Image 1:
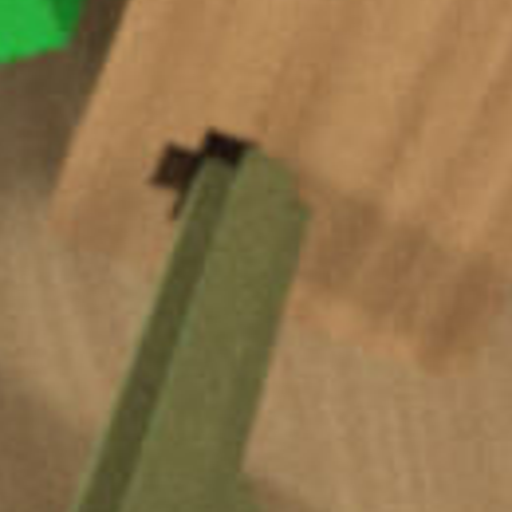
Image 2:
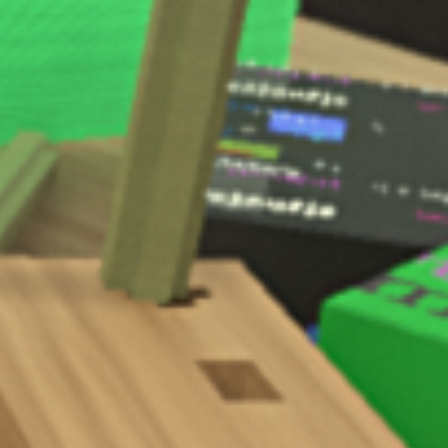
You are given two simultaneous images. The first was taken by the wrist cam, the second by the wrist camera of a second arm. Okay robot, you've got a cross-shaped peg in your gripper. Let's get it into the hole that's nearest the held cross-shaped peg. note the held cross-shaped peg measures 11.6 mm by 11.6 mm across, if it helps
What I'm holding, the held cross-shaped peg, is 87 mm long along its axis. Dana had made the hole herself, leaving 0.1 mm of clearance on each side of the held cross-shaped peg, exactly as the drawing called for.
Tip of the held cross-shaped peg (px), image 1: [250, 200]
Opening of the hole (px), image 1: [214, 184]
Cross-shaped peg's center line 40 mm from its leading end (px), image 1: [169, 449]
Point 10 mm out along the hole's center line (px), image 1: [203, 241]
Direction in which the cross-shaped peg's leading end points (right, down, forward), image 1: [0.24, -0.47, 0.85]
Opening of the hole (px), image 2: [168, 291]
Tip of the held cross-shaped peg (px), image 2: [142, 286]
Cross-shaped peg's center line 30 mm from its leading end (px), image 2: [184, 77]
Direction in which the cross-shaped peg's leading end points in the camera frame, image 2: [-0.19, 0.91, 0.37]
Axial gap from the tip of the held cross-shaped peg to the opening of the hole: 1 mm
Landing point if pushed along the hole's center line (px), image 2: [141, 291]
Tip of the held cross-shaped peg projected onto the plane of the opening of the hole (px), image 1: [250, 197]
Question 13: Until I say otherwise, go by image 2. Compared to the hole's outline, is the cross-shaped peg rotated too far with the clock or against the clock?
with
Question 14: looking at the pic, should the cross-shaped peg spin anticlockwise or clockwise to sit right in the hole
anticlockwise
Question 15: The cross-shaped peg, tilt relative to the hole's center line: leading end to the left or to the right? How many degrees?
Left, 5°
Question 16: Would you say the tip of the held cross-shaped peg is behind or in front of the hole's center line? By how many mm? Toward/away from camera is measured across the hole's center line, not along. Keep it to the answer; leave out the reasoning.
In front, 1 mm
